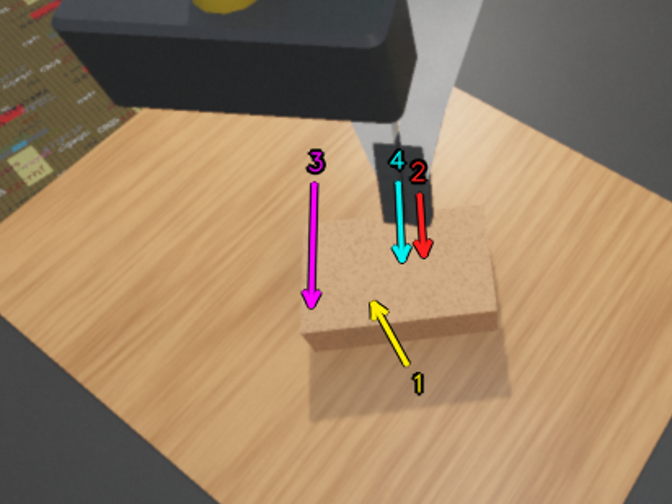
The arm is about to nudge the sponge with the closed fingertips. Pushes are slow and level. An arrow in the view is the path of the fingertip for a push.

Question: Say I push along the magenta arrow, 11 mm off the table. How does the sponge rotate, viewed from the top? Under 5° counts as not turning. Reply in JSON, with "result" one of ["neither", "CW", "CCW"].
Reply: {"result": "CCW"}
